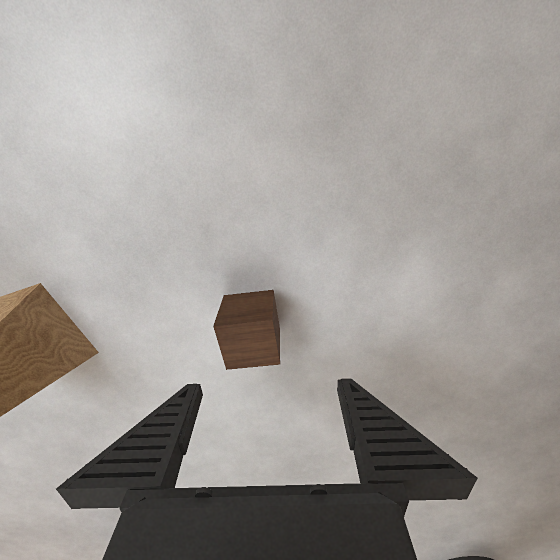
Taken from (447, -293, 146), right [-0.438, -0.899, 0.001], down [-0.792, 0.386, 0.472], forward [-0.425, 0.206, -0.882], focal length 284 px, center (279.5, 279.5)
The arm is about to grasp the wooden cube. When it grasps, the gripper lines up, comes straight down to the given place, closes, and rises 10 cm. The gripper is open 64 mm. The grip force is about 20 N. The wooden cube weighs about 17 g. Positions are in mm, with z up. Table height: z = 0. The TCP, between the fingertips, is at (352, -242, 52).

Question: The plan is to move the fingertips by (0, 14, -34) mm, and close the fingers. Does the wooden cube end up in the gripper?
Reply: Yes.

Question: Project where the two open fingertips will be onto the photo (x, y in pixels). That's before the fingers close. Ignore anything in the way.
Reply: (195, 349) and (304, 345)
